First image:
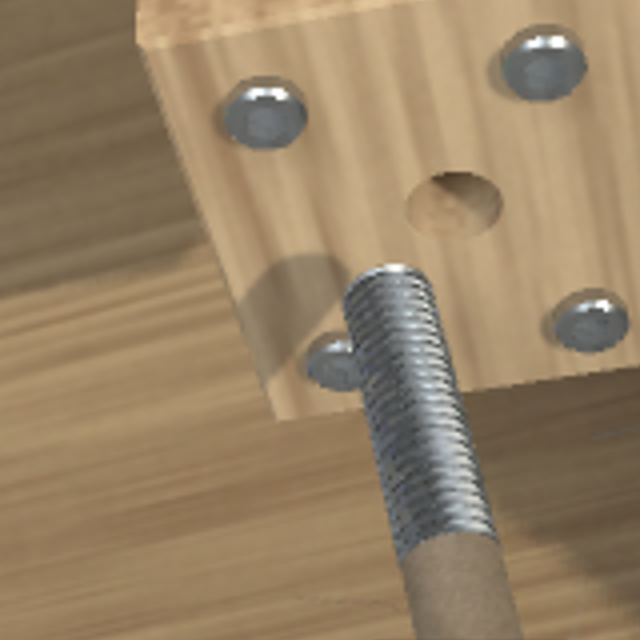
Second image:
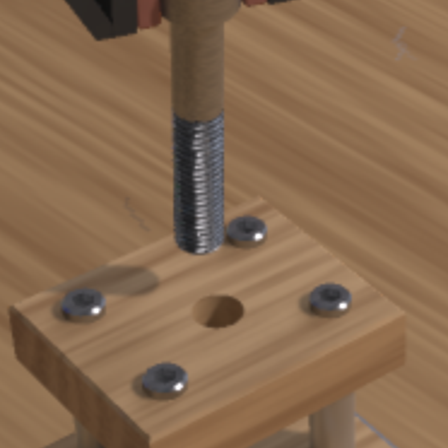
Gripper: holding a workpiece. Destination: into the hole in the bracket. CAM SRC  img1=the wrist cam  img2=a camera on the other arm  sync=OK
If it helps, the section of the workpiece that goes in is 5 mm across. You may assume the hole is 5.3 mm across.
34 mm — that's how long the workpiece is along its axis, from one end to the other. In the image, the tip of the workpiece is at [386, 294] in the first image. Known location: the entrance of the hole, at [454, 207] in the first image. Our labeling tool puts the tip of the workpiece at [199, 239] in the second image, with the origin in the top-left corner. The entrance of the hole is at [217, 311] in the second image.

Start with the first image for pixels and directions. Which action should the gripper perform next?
Swing the workpiece's tail end 7° left, pivoting on its leading end. Move the workpiece 0.0040 m right. Then push it straight in.
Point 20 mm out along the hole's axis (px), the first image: [481, 497]
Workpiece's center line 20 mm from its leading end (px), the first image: [461, 604]
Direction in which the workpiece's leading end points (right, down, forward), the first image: [-0.14, -0.73, 0.67]
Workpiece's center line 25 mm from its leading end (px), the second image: [197, 43]
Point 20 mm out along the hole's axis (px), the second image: [207, 148]
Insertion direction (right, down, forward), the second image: [-0.06, 0.76, 0.65]
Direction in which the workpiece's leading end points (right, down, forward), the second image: [-0.13, 0.67, 0.73]
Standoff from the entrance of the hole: 0.0064 m
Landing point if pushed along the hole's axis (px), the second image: [202, 289]
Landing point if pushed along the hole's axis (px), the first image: [381, 208]
